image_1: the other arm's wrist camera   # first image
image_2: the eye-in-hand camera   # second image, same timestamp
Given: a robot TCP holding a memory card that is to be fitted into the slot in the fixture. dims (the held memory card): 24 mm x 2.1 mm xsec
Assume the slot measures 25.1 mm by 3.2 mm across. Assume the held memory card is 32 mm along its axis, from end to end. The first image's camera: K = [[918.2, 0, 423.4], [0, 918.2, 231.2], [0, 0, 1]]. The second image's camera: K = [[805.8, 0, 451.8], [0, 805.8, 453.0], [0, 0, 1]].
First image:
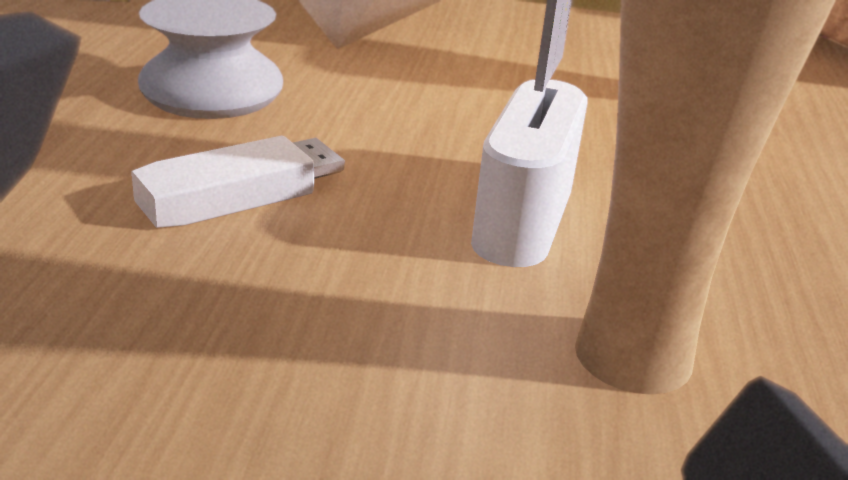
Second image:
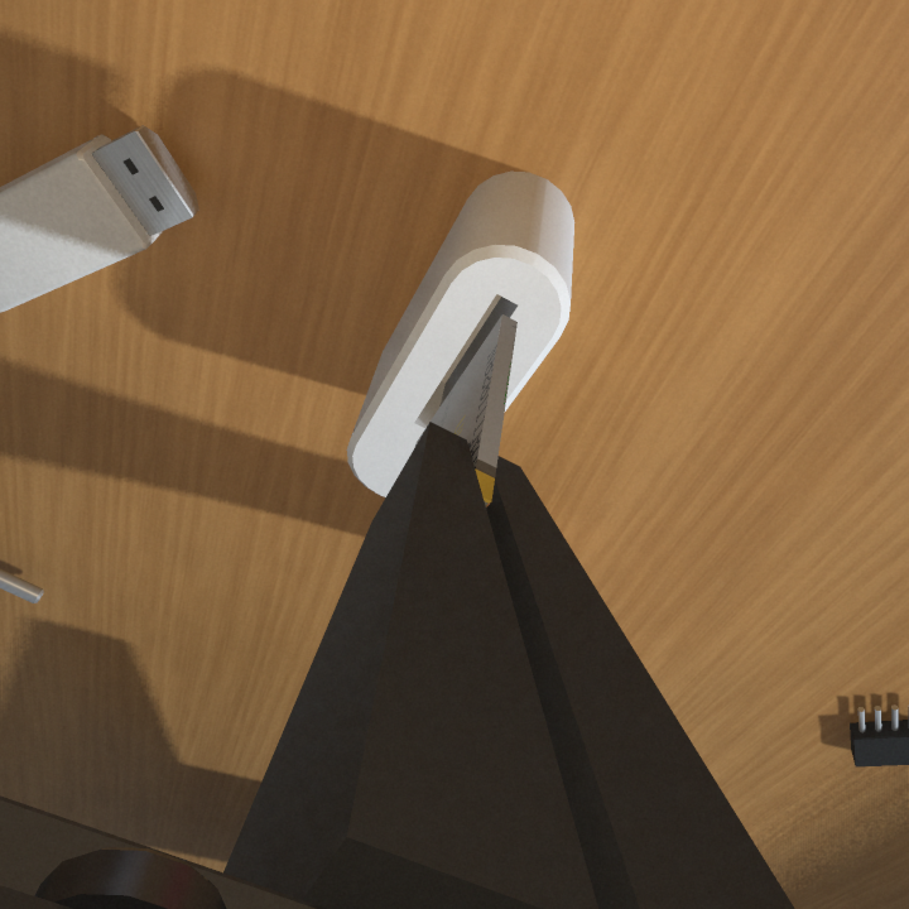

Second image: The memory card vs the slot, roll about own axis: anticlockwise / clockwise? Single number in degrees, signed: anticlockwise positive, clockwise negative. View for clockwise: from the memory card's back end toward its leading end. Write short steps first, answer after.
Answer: Across its leading end, its midline runs from (456, 381) to (470, 389)
Matched to the slot, that would run from (456, 381) to (470, 389)
So it's rolled about 0°
Final answer: 0

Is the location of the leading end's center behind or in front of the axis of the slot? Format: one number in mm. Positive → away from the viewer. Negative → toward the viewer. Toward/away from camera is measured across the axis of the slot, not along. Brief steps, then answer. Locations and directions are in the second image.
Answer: The second image: leading end at (463, 385), slot at (462, 368)
The first image: leading end at (548, 73), slot at (542, 107)
Let g be the gap along the axis, d the offset away from the second image's camera, and s the offset to the right in the second image
s ≈ 0.6 mm
In the second image it looks 2.2 mm out along the axis: 0.57 g + 0.82 d = 2.2
In the first image it looks 7.7 mm out along the axis: 0.92 g - 0.38 d + 0.07 s = 7.7
Solving: g = 7.3 mm, d = -2.4 mm
Final answer: -2.4
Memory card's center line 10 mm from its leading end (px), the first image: (555, 31)
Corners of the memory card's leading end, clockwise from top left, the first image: (553, 56), (562, 58), (542, 92), (533, 90)
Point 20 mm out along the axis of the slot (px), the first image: (555, 23)
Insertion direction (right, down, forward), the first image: [-0.08, 0.85, 0.52]
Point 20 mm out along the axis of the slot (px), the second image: (441, 461)
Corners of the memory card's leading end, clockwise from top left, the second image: (502, 313), (517, 321), (429, 448), (416, 441)
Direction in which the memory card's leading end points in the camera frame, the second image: [0.14, -0.64, 0.76]
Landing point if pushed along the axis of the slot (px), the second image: (470, 354)
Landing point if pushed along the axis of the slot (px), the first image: (543, 103)
